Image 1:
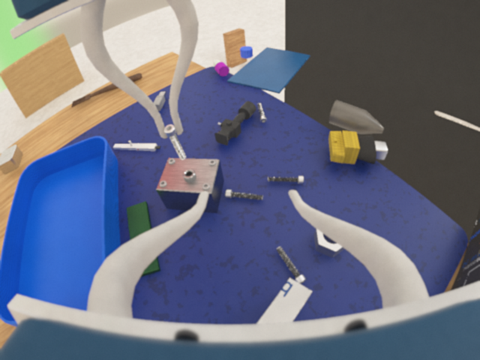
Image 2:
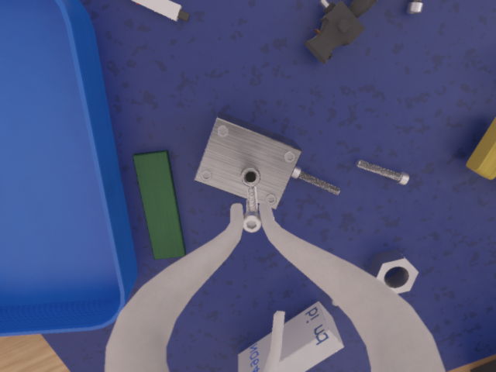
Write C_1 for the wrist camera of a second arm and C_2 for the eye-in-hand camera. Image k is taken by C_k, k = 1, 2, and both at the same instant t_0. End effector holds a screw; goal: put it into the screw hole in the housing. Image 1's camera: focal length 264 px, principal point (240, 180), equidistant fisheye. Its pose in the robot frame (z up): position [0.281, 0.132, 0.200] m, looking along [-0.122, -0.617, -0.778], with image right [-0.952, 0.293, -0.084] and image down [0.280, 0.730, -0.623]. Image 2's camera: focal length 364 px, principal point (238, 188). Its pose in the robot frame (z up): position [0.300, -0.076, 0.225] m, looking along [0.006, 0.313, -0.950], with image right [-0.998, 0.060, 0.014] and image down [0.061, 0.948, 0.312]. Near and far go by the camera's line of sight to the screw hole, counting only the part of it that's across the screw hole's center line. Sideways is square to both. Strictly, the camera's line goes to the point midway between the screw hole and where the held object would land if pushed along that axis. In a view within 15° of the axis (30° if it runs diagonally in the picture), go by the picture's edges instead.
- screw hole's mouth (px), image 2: (250, 177)
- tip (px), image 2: (252, 189)
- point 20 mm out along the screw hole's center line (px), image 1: (182, 156)
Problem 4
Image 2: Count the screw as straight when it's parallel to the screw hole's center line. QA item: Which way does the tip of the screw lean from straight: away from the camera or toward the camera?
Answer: The tip leans 5° toward the camera.
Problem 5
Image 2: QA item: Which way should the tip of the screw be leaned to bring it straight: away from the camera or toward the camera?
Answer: The tip should be leaned 5° away from the camera.
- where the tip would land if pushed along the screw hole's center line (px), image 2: (250, 178)
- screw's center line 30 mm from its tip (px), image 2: (251, 219)
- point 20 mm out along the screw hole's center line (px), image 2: (252, 189)
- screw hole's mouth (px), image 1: (188, 173)
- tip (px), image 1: (183, 157)
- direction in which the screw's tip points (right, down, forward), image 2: [0.05, -0.41, 0.91]
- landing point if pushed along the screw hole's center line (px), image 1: (188, 173)
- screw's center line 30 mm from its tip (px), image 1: (170, 132)
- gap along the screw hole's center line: 20 mm
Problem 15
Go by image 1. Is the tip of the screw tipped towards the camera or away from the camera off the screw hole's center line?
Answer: away
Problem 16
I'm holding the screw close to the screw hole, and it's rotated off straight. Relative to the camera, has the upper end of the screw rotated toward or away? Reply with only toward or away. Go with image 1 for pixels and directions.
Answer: toward
